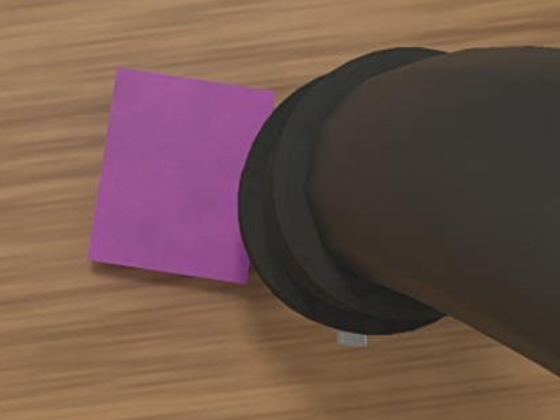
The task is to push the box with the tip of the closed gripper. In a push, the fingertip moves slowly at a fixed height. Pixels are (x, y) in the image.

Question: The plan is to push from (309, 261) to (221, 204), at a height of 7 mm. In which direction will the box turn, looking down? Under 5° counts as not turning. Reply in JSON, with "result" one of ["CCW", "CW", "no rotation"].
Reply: {"result": "no rotation"}
